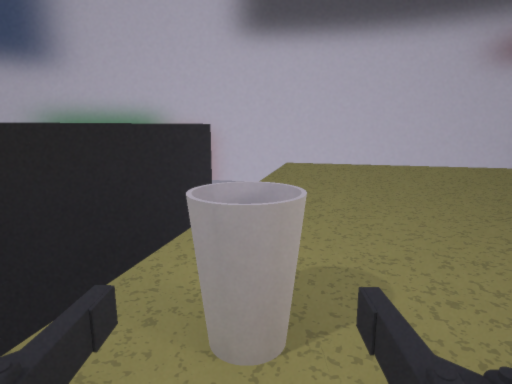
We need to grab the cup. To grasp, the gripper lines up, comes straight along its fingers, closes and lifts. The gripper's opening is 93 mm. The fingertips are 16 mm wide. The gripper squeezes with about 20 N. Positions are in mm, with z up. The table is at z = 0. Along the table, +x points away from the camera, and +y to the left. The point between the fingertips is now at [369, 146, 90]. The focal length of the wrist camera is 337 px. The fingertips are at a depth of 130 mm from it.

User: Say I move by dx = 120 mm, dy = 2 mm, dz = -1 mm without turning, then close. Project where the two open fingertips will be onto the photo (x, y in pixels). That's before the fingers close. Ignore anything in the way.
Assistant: [180, 220] and [306, 220]

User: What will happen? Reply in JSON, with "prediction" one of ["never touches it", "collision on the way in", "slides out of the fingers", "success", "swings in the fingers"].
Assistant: {"prediction": "success"}

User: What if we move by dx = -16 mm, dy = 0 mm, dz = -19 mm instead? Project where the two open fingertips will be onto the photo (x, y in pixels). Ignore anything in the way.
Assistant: [103, 375] and [367, 379]

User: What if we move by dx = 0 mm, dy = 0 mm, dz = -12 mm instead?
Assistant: [119, 331] and [355, 334]

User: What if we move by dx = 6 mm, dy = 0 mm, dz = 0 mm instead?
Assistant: [123, 296] and [353, 298]

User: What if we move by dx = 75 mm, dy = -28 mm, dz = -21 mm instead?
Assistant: [214, 271] and [365, 272]

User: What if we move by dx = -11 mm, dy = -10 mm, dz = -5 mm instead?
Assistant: [132, 333] and [393, 336]

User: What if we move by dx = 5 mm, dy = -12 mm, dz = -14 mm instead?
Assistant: [153, 329] and [380, 331]

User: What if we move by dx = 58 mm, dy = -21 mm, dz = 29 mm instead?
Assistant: [195, 199] and [368, 200]
